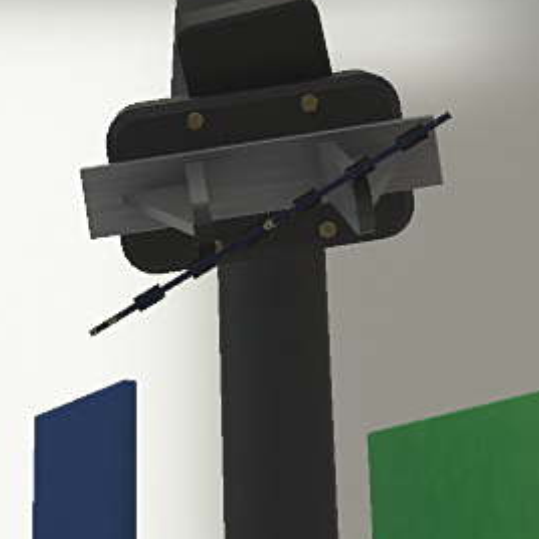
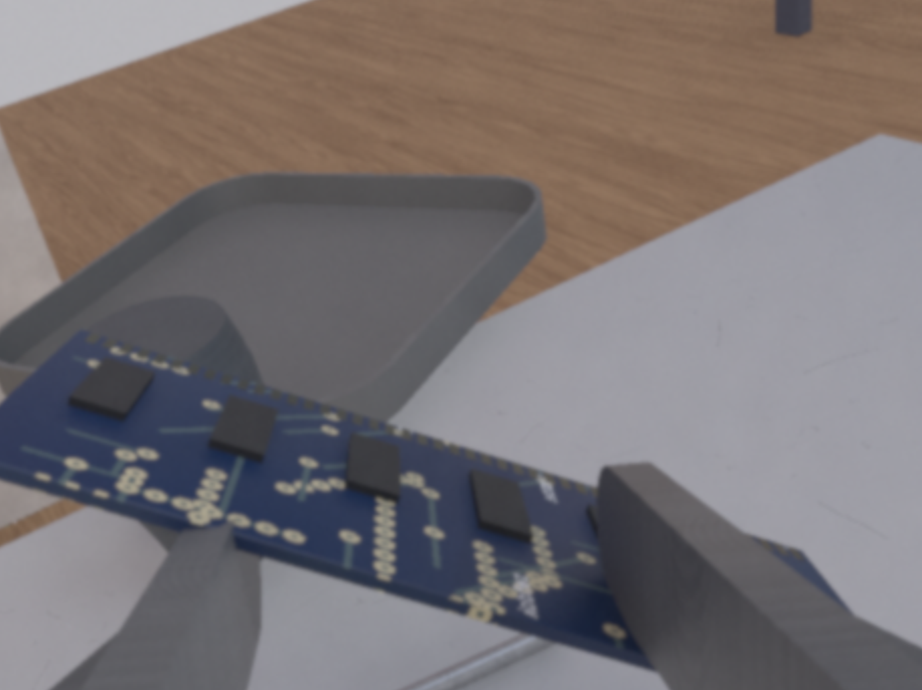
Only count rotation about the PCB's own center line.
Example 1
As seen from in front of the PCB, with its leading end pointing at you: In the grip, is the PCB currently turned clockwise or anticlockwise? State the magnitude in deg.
anticlockwise, 22°
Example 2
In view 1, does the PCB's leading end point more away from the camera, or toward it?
toward
